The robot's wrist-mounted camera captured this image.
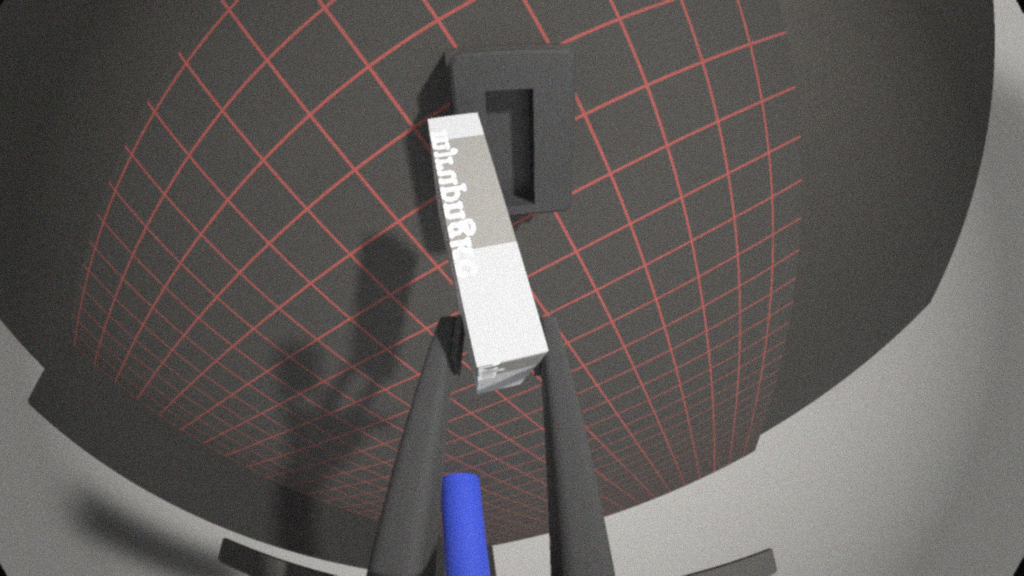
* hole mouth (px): (511, 150)
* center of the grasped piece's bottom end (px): (454, 167)
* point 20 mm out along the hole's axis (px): (518, 166)
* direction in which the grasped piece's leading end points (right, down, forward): [-0.24, -0.90, 0.37]
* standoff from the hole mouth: 25 mm
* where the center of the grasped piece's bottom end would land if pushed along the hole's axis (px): (454, 148)
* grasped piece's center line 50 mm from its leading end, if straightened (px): (454, 233)
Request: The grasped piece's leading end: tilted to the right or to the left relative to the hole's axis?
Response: left
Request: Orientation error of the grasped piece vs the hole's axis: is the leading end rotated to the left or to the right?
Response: left
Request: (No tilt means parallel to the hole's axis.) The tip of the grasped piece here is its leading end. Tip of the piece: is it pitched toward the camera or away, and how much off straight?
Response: Toward, 28°
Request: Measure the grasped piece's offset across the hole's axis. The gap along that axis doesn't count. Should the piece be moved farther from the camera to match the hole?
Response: Yes
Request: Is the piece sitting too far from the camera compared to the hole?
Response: No
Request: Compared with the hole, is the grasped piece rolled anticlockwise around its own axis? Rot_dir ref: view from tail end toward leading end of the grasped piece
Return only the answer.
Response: no
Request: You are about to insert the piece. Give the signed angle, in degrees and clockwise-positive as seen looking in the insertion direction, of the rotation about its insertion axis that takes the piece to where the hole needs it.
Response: -2°
